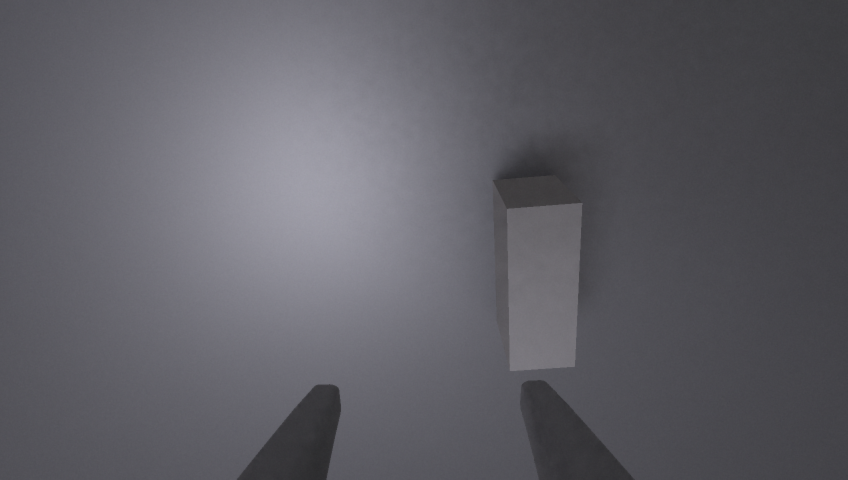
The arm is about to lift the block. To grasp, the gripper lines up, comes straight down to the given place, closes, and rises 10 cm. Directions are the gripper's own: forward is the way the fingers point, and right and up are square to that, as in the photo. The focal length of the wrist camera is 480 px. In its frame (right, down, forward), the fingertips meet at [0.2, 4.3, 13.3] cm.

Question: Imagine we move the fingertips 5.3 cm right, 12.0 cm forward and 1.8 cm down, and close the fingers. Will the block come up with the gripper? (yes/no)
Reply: yes

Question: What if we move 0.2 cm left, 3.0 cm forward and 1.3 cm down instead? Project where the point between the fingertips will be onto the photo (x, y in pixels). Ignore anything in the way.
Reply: [424, 367]

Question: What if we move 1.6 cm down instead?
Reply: [431, 441]
